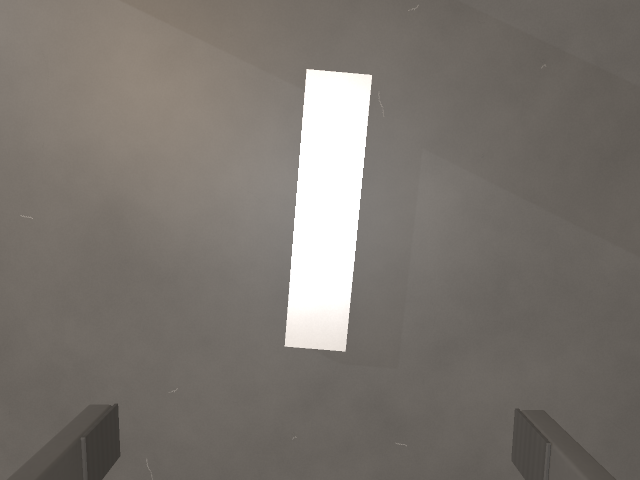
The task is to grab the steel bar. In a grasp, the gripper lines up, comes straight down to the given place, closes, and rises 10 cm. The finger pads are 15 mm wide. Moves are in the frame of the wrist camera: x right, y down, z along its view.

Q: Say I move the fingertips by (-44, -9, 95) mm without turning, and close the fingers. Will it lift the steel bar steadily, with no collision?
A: No

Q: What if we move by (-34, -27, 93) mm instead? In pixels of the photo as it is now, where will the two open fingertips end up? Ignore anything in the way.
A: (144, 286) and (354, 289)

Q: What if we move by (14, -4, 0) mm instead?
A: (174, 415) and (567, 420)
